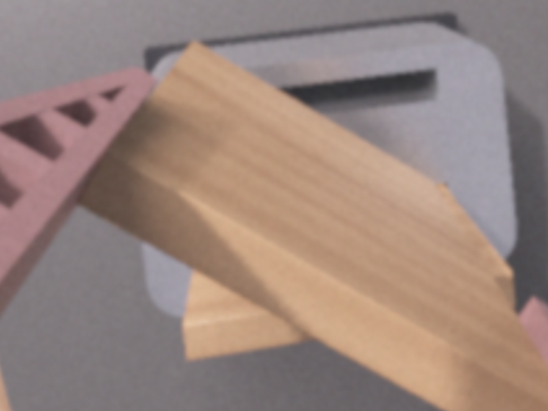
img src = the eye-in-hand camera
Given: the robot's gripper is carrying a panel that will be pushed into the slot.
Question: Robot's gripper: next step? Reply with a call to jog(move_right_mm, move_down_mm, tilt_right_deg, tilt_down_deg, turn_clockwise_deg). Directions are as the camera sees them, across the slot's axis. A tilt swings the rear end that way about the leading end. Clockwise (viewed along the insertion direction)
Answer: jog(3.1, -0.7, 2, 0, -37)
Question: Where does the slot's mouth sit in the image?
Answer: (314, 99)
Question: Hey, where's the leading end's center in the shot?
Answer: (307, 124)
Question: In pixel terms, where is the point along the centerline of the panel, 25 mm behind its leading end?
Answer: (313, 165)
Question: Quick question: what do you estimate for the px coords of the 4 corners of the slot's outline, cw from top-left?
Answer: (184, 99), (436, 67), (439, 99), (188, 132)
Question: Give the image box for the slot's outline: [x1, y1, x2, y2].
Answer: [184, 67, 439, 132]
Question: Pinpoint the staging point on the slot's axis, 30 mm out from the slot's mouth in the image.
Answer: (329, 137)
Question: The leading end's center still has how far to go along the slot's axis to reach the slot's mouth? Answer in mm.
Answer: Hard to tell from nearly end-on: probably 7 to 24 mm. A look from the side would settle it.
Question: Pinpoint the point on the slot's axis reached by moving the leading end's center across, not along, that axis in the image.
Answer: (322, 120)
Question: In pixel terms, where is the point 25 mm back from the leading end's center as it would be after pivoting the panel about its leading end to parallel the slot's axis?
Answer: (319, 164)
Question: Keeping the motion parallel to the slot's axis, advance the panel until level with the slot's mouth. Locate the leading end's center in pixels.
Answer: (300, 103)
